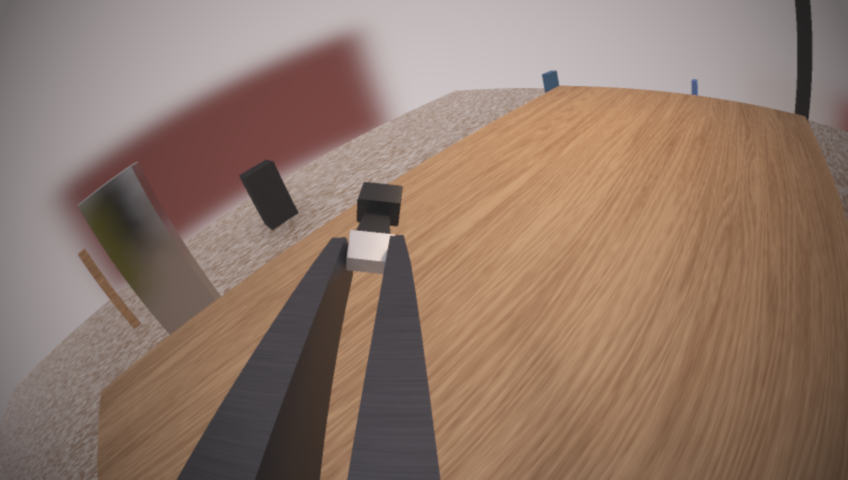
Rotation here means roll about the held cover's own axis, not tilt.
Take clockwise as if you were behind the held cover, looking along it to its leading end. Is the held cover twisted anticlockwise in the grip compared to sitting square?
no

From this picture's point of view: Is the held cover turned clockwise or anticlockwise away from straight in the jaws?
clockwise

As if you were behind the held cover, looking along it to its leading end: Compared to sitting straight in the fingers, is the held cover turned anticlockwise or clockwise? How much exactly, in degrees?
clockwise, 10.0°

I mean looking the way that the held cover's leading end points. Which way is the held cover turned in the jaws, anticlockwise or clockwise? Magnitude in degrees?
clockwise, 10.0°
